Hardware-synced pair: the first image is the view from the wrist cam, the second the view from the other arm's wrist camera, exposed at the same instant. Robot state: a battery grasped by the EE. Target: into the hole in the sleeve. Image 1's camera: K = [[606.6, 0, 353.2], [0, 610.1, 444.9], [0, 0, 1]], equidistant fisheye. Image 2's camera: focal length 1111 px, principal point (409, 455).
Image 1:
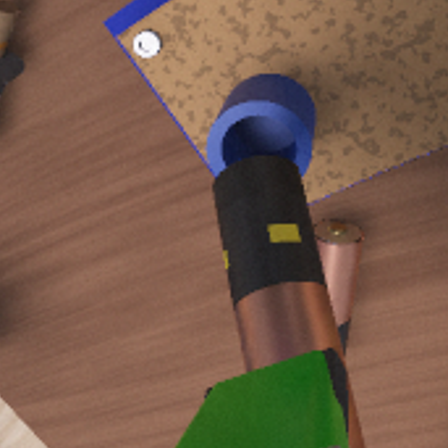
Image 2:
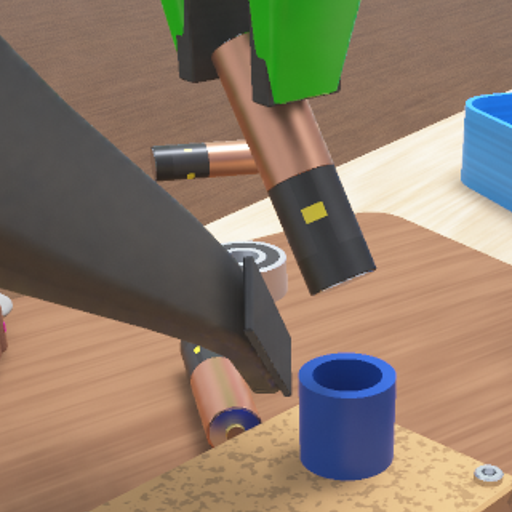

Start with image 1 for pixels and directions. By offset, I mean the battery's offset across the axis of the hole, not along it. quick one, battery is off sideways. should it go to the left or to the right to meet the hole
to the left

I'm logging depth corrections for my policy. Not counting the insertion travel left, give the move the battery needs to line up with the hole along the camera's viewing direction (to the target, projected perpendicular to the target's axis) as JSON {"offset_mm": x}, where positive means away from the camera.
{"offset_mm": 4.9}

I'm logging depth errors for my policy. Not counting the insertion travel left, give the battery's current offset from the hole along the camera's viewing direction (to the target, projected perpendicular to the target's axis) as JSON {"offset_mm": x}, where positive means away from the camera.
{"offset_mm": -4.9}

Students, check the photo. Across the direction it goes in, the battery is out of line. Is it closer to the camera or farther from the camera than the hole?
Closer

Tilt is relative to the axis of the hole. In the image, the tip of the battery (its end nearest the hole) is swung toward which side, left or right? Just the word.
left

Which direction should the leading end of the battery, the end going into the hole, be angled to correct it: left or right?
right

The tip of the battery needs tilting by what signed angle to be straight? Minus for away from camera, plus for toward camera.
-27°
